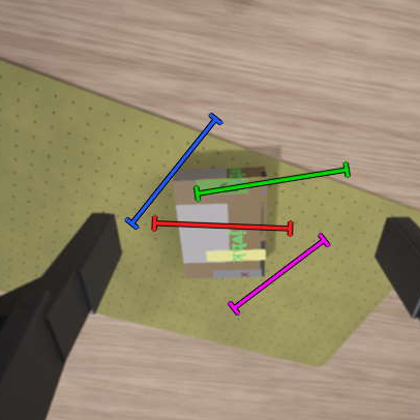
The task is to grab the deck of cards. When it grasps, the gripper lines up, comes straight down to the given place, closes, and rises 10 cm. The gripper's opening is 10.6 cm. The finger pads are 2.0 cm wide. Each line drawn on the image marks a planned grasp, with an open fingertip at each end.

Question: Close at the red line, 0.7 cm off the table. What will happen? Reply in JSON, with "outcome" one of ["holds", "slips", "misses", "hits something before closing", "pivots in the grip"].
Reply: {"outcome": "holds"}
